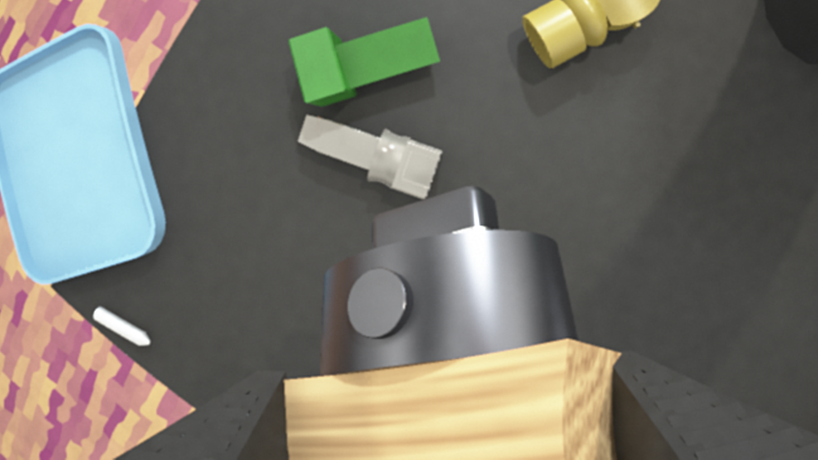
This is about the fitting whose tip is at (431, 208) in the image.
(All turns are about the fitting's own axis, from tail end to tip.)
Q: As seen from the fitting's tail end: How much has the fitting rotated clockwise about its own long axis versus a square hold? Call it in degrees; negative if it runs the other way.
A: -30.1
